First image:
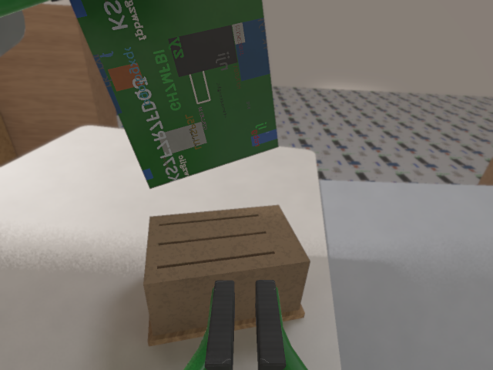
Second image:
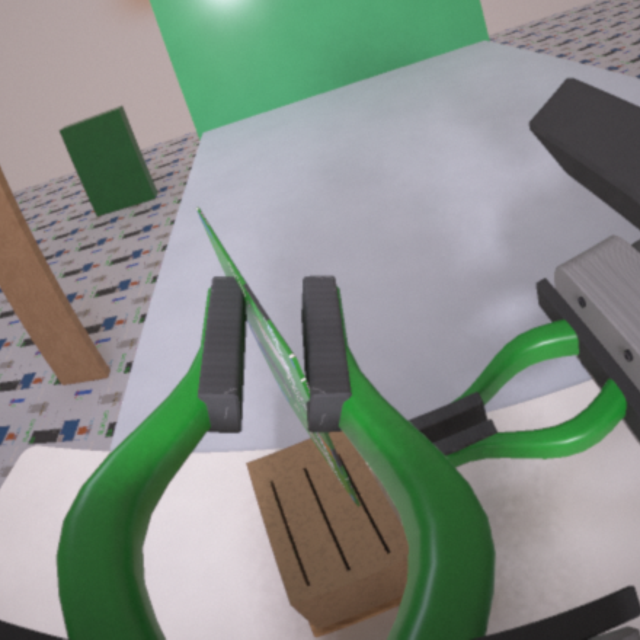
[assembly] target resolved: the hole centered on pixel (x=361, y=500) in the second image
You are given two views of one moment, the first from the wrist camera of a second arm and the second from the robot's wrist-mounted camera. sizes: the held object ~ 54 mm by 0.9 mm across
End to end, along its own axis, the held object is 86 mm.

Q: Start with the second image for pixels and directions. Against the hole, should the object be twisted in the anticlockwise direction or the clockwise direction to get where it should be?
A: clockwise

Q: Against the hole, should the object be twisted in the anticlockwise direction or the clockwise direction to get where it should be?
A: clockwise

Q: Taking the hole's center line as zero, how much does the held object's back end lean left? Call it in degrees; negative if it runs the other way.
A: 0

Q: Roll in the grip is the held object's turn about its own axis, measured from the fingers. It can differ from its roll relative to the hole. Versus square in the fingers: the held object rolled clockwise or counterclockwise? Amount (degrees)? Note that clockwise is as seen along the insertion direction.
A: counterclockwise, 25°

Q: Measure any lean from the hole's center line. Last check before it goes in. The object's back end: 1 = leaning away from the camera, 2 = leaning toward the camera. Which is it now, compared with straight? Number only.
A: 2

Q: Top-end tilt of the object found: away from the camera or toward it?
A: The top end is tilted 13° toward the camera.

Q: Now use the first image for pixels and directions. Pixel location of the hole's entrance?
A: (218, 259)

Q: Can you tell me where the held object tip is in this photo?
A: (217, 167)

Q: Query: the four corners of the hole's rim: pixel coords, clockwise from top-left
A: (159, 265), (272, 251), (273, 253), (159, 268)

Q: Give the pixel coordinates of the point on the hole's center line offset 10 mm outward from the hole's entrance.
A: (218, 243)

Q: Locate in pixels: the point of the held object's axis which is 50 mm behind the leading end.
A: (181, 25)

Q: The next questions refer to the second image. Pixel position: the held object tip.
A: (316, 444)

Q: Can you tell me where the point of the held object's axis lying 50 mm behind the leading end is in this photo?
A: (278, 365)

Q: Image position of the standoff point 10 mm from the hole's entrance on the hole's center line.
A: (355, 488)

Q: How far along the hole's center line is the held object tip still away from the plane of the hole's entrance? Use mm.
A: 45.2 mm

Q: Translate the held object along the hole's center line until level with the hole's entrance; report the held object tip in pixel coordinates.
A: (347, 506)

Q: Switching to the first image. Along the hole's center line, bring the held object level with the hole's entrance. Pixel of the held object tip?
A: (217, 250)

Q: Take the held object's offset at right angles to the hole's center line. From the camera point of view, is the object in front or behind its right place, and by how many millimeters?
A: Behind, 5.6 mm

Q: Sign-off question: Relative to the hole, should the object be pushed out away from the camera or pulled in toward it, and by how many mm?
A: In toward the camera, 5.6 mm

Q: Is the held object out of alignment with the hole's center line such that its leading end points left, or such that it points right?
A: right

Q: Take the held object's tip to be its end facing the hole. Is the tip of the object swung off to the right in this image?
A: Yes.
